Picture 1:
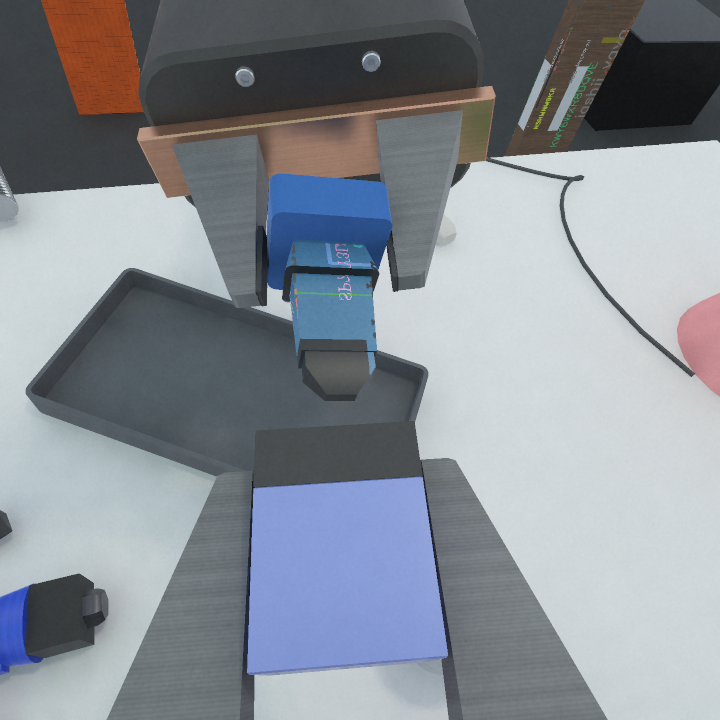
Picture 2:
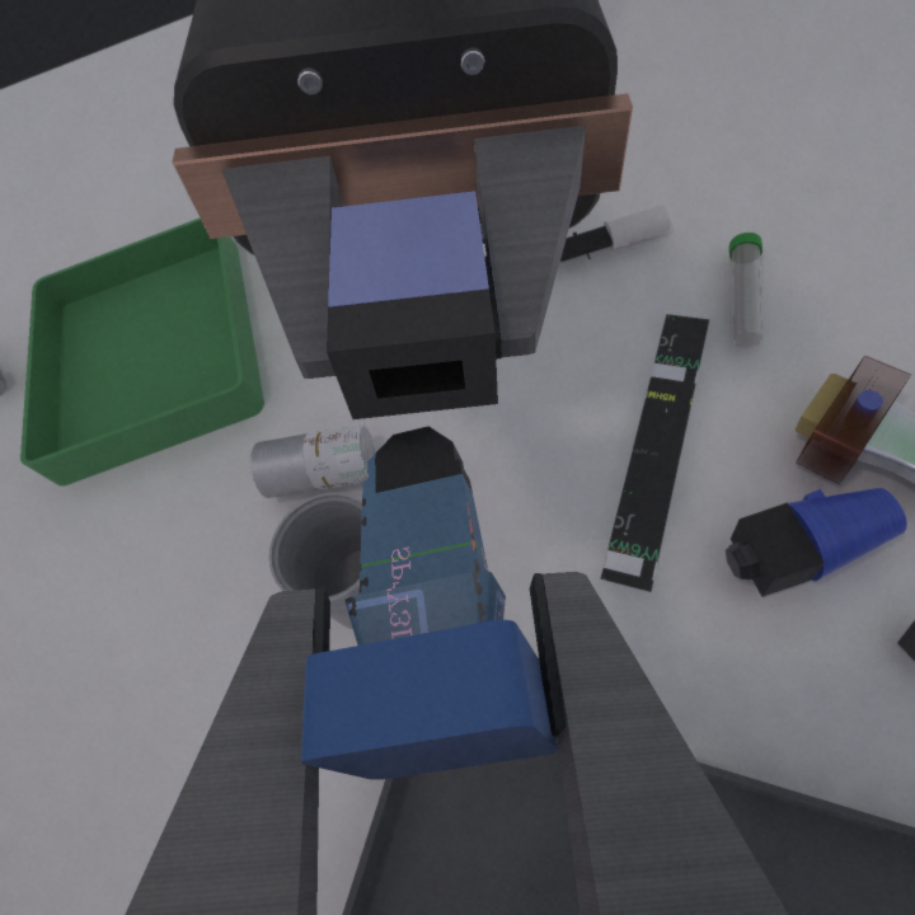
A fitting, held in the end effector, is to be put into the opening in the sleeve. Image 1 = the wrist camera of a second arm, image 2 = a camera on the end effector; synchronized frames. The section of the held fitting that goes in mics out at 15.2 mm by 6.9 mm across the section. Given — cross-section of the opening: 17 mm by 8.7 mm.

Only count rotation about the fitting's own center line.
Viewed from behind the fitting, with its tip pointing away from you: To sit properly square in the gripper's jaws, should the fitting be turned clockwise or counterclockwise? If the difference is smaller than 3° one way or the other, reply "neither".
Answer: Clockwise

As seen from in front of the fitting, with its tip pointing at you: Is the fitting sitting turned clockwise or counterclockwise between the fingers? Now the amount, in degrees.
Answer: 15.4° clockwise

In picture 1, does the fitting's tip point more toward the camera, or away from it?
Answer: Toward
